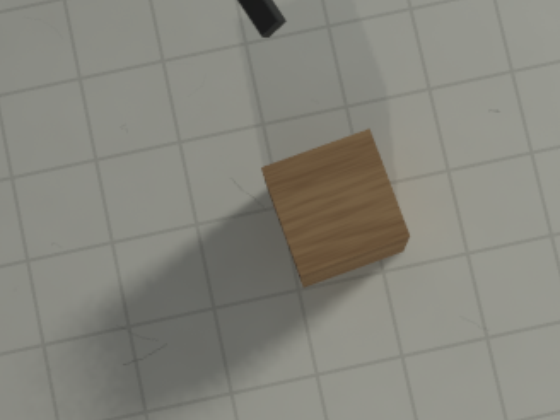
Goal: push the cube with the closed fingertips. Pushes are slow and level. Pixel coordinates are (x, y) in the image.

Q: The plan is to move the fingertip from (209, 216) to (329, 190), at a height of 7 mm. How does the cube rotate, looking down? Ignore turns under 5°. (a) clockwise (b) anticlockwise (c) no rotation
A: a
